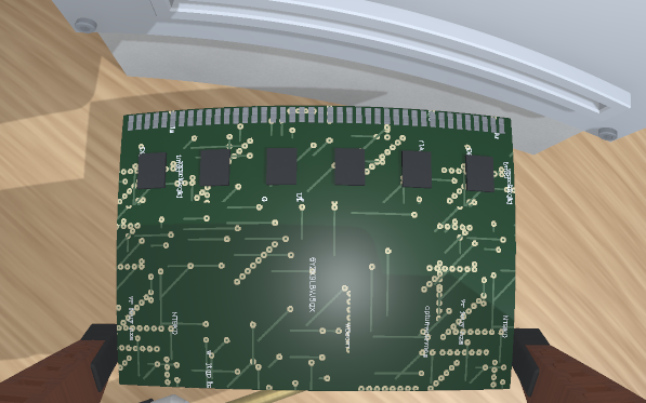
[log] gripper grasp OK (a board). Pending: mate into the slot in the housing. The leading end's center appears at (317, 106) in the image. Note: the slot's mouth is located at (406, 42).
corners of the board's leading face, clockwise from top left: (131, 113), (502, 116), (499, 119), (134, 116)
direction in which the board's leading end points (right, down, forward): [0.01, -1.00, -0.08]
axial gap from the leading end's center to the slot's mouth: 8.6 mm
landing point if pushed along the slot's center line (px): (323, 72)
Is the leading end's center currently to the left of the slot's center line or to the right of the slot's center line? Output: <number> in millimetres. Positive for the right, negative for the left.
-15.2
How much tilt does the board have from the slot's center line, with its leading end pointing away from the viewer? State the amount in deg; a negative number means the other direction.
-2
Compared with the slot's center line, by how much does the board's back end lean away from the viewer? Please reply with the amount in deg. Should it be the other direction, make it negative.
2
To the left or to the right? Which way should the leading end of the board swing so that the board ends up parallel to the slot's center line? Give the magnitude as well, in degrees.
right, 9°
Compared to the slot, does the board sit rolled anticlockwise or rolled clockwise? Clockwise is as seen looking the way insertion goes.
anticlockwise
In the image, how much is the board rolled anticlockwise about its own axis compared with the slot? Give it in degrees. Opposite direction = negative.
5
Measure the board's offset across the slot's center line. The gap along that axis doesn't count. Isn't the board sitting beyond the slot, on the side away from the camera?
Yes
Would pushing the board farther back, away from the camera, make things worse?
Yes
